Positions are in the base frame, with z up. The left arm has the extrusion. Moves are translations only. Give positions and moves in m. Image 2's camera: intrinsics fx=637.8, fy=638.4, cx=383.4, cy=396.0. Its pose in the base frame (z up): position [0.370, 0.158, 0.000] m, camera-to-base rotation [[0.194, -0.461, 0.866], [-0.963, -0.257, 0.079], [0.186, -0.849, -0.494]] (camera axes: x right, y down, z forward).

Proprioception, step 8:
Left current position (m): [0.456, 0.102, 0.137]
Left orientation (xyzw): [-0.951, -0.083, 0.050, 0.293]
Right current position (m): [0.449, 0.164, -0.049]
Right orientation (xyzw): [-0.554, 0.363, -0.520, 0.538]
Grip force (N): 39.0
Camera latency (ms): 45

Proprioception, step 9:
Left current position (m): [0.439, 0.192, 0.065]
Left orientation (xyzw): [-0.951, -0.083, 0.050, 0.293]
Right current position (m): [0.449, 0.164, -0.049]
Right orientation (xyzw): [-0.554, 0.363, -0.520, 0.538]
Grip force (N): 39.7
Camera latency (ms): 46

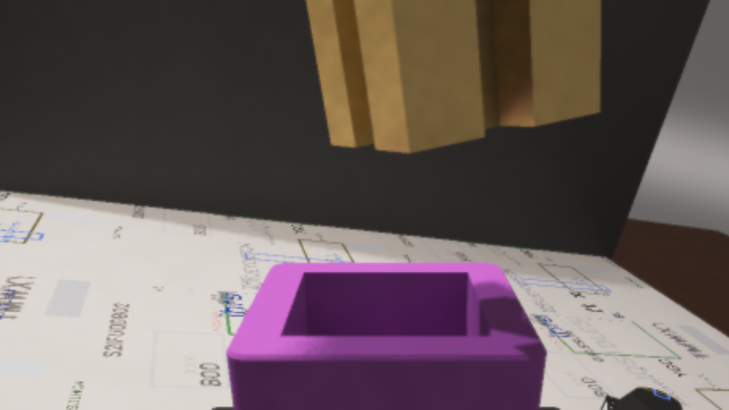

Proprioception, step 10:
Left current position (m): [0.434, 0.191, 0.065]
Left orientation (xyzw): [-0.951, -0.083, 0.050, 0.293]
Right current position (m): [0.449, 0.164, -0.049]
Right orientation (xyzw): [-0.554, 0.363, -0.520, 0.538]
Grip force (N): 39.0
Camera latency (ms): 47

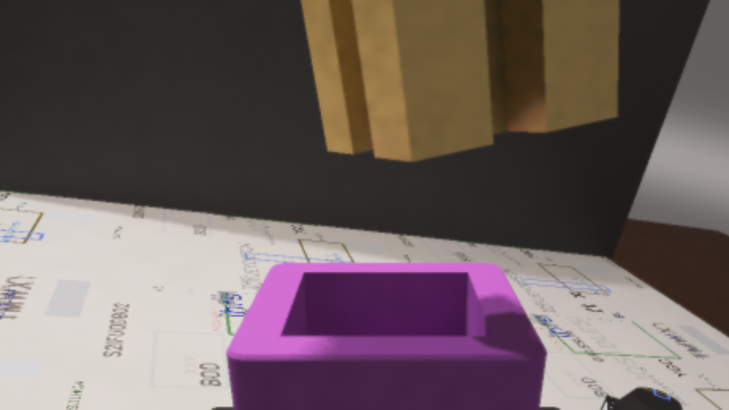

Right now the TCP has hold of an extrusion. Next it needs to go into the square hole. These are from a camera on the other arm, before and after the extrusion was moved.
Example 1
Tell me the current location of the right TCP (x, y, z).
[0.449, 0.164, -0.049]
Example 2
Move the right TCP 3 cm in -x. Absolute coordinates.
[0.419, 0.164, -0.049]
